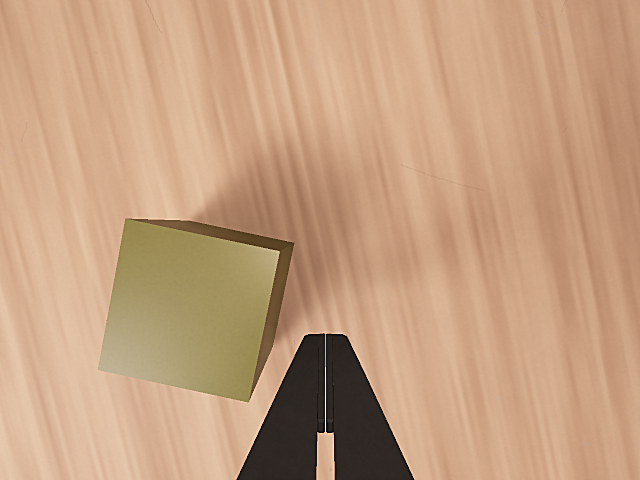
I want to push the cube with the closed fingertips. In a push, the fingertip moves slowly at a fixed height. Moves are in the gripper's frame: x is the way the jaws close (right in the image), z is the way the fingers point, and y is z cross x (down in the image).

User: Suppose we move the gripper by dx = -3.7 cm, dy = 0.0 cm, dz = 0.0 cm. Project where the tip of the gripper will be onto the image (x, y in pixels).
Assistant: (204, 338)

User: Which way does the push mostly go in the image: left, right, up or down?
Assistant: left

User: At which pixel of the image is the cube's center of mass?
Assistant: (213, 295)

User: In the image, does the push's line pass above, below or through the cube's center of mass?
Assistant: Below it

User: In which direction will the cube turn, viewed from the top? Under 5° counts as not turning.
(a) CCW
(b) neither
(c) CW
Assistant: c
